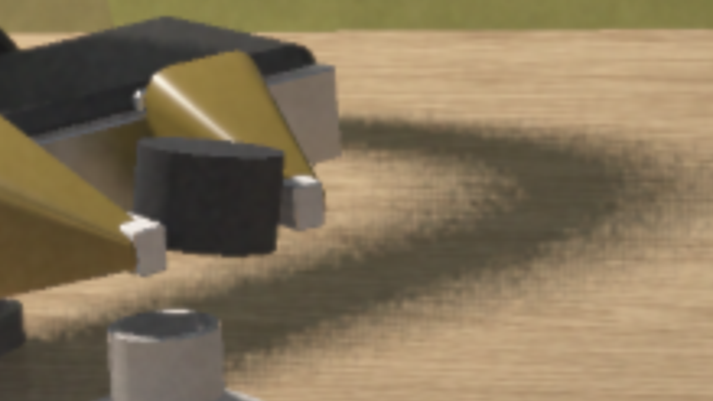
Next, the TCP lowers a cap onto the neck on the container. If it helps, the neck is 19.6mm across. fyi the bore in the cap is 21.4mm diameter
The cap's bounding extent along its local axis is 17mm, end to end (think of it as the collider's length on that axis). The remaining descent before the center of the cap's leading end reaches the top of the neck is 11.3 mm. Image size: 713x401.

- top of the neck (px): [164, 324]
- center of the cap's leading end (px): [203, 244]
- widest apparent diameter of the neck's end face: 114 px
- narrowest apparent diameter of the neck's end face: 29 px
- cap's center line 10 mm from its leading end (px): [208, 187]
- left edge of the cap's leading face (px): [130, 238]
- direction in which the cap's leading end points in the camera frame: [-0.07, 0.96, 0.27]
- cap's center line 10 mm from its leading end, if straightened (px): [200, 187]
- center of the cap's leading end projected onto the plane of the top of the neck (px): [206, 307]

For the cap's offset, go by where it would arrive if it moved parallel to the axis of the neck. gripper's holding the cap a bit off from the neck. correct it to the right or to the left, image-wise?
to the left

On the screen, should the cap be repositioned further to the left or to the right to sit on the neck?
It should be repositioned further to the left.

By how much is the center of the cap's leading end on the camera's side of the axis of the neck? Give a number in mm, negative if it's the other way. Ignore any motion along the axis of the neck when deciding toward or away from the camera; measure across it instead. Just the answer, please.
-9.9

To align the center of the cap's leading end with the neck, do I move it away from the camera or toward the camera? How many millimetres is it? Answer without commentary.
9.9 mm toward

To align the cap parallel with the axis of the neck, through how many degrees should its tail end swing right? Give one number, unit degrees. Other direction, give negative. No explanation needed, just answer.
-7.4

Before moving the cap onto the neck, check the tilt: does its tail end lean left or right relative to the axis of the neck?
right

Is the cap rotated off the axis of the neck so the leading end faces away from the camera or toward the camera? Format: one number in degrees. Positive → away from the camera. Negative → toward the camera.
-4.3

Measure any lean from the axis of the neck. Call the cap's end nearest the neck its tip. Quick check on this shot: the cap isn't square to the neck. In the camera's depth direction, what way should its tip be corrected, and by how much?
Away from the camera, 4.3°
